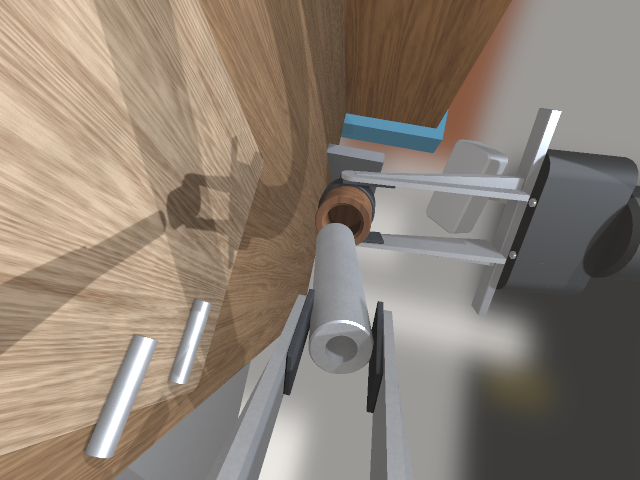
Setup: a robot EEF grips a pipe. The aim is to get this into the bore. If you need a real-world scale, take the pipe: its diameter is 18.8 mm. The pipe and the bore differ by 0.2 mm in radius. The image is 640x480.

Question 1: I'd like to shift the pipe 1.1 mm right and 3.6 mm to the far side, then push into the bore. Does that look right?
No. That move goes the wrong way. Swing the pipe's tail end 7° left and 5° to the far side, pivoting on its tip. Shift the pipe 1.1 mm right and 3.6 mm to the near side. Then guide it straight in.
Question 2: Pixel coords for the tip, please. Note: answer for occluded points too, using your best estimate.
(335, 240)
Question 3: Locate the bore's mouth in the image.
(342, 223)
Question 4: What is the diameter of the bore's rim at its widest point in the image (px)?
36 px
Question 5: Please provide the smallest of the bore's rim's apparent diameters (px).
33 px
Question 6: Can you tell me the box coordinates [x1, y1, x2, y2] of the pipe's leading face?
[316, 222, 354, 257]
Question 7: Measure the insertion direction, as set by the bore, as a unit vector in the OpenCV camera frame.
[0.16, -0.41, 0.90]
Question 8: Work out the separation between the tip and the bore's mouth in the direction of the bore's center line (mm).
16.2 mm
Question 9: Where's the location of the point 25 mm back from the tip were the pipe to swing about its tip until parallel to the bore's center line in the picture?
(328, 264)
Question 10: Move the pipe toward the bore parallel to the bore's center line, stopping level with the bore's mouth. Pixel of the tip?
(338, 228)
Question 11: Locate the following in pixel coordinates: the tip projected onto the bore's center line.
(339, 234)
